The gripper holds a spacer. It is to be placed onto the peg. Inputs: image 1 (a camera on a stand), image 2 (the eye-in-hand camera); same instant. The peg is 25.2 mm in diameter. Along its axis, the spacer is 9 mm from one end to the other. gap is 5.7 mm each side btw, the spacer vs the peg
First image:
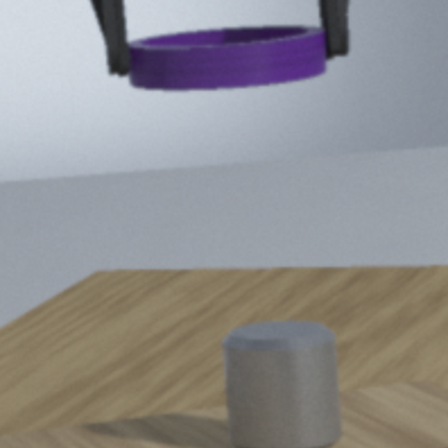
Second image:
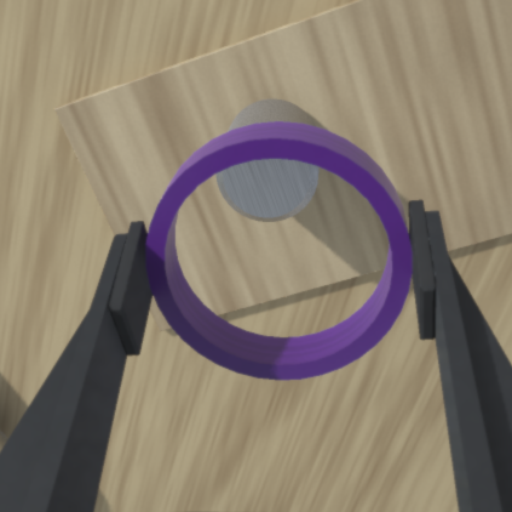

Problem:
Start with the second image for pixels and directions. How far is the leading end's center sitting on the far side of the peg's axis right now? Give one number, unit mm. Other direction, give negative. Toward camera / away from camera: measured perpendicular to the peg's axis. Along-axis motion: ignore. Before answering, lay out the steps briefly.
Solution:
The second image: leading end at (281, 245), peg at (266, 177)
The first image: leading end at (227, 78), peg at (277, 330)
Let g be the gap along the axis, d the offset away from the second image's camera, and s the offset to the right in the second image
s ≈ 5.4 mm
In the second image it looks 10.6 mm out along the axis: 0.35 g + 0.94 d - 0.04 s = 10.6
In the first image it looks 56.1 mm out along the axis: 0.98 g + 0.19 d + 0.03 s = 56.1
Solving: g = 59.1 mm, d = -10.5 mm
=> -10.5
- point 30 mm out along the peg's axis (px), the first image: (268, 199)
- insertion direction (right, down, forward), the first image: [0.10, 0.99, 0.12]
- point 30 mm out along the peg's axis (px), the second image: (255, 226)
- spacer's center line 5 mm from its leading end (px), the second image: (279, 257)
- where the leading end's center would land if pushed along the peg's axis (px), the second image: (295, 140)
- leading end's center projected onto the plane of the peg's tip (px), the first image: (246, 340)
